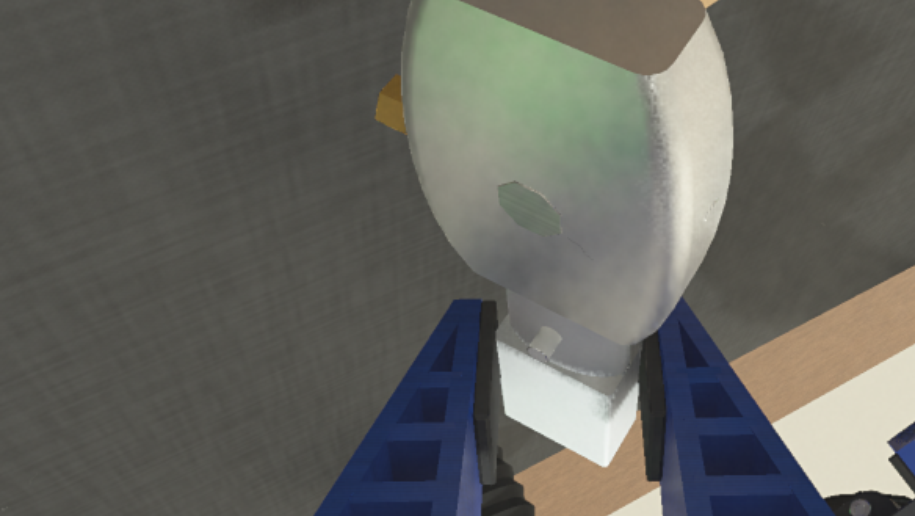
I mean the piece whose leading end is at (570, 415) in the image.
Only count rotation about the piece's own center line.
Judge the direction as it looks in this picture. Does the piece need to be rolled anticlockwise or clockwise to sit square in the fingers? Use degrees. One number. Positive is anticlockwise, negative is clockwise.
+31
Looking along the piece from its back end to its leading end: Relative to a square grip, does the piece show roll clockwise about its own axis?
yes
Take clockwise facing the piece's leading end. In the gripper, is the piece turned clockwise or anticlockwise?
anticlockwise
